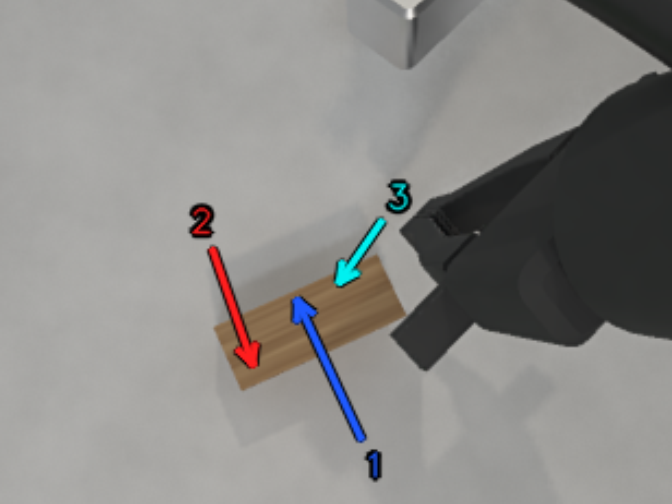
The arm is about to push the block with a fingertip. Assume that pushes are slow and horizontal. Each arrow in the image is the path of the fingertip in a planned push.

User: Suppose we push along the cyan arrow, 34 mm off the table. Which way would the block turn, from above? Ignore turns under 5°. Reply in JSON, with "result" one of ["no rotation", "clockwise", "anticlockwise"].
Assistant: {"result": "clockwise"}
